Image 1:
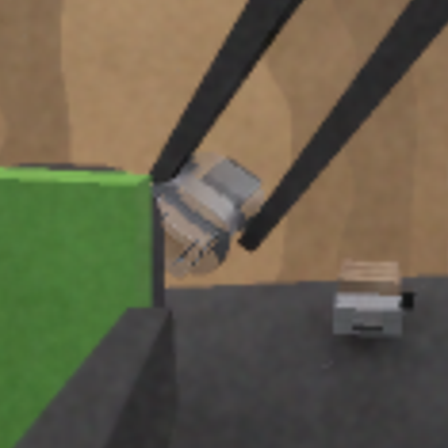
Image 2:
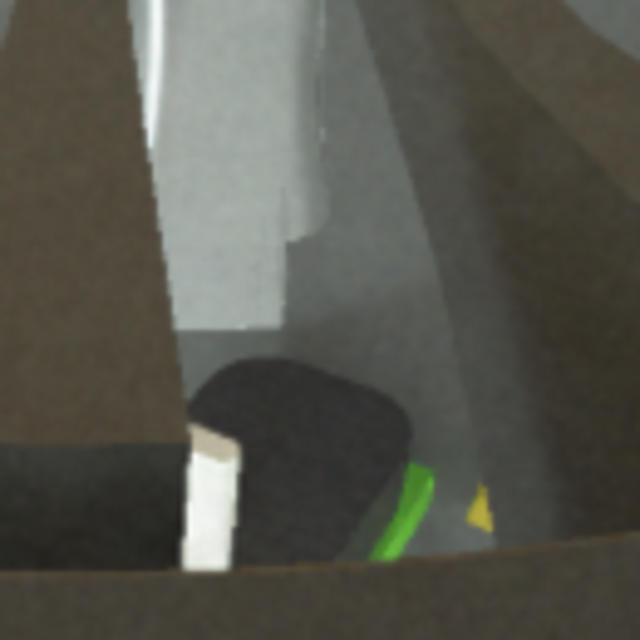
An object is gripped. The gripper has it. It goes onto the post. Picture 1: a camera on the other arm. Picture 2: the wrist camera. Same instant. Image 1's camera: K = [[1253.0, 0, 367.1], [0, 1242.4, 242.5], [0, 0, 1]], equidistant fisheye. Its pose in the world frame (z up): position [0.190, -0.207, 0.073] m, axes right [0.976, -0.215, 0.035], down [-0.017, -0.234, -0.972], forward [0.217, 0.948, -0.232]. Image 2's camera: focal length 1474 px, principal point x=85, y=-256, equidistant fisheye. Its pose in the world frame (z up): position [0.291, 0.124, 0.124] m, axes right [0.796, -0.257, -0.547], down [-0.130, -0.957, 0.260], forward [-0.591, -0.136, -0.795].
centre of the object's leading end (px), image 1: x=163, y=244
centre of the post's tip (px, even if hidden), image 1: x=134, y=269
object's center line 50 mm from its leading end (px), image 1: x=214, y=197
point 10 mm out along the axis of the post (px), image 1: x=148, y=257
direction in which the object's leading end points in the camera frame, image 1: [-0.09, 0.23, -0.97]
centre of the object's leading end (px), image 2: x=212, y=304
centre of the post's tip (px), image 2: x=202, y=442
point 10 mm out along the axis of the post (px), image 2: x=206, y=381
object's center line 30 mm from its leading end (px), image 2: x=224, y=69
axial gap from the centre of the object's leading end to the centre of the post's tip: 21.6 mm
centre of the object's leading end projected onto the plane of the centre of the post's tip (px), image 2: x=203, y=442
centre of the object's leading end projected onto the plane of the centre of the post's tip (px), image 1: x=134, y=270
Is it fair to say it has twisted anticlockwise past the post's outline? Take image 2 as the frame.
Yes
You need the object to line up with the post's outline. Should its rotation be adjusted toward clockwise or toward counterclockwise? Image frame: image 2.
It should be adjusted toward clockwise.
